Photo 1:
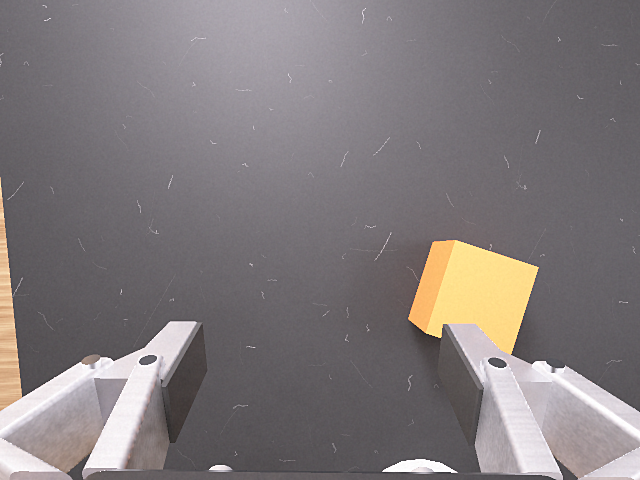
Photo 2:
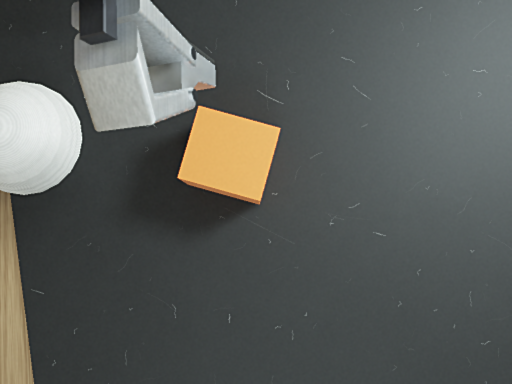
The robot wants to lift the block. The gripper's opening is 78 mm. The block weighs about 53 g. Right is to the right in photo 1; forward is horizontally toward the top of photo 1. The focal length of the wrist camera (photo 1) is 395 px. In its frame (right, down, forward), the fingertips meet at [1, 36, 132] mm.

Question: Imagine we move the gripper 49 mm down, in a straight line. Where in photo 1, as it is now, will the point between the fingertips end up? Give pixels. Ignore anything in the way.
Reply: [322, 321]

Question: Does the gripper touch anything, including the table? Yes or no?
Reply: Yes

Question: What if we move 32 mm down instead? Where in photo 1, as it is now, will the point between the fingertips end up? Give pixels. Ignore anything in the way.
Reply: [322, 328]

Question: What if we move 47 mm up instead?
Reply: [321, 400]

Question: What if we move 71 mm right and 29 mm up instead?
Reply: [596, 375]

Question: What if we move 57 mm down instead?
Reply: [322, 318]
